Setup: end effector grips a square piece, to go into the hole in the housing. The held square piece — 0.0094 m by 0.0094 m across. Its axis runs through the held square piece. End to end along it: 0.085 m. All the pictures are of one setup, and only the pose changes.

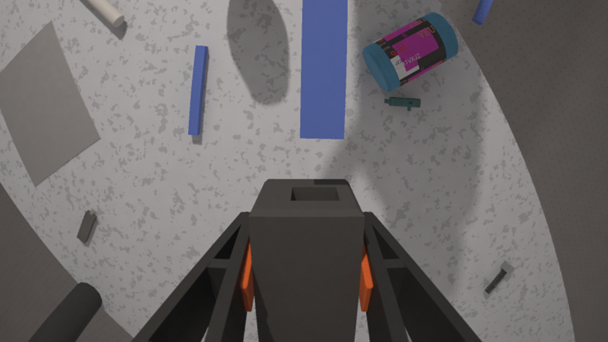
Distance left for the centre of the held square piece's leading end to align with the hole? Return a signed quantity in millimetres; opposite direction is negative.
1.3

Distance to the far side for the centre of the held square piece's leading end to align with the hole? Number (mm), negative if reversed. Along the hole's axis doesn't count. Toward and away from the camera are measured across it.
-4.9

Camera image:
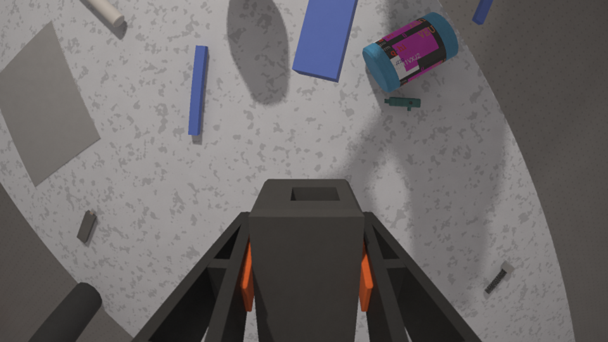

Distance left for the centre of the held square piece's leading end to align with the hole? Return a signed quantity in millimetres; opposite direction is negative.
0.2

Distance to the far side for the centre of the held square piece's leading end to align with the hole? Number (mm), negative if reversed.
-3.7

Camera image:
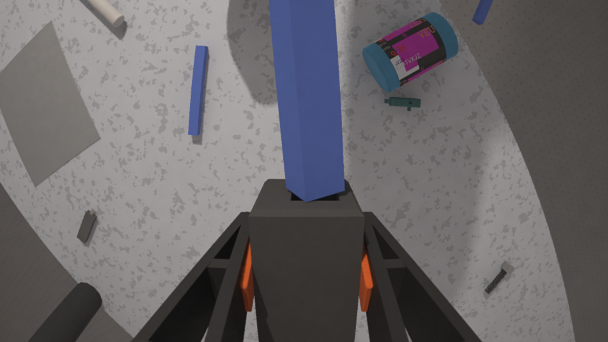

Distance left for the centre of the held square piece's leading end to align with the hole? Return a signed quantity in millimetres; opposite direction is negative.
0.0

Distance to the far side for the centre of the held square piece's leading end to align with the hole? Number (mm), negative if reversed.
0.2

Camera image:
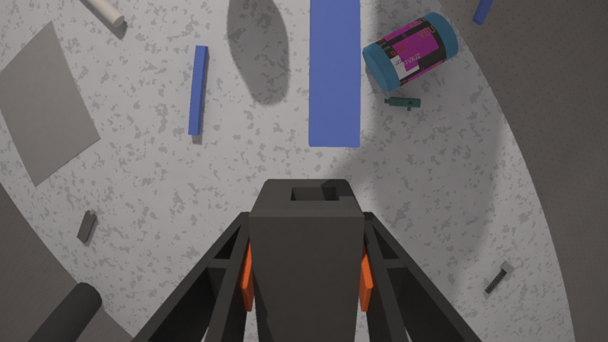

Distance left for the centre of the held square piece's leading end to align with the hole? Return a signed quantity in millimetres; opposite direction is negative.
3.6

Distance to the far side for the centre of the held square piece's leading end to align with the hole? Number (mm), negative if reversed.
3.9

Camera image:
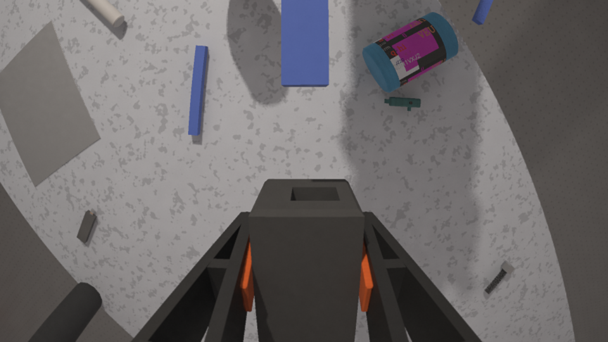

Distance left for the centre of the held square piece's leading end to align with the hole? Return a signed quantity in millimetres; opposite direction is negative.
-2.1

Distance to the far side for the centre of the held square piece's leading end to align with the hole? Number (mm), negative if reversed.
-0.9

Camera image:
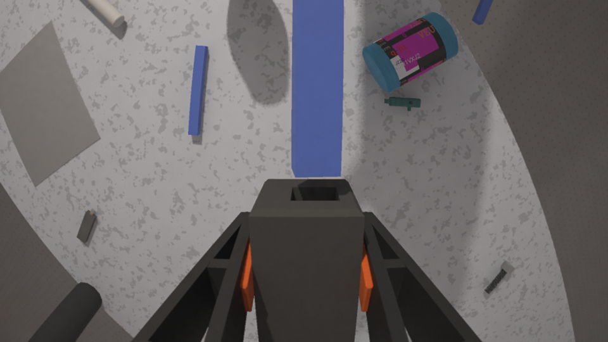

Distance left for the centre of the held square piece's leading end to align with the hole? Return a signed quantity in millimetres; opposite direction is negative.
0.0

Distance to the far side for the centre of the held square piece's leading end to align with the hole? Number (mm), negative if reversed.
0.0
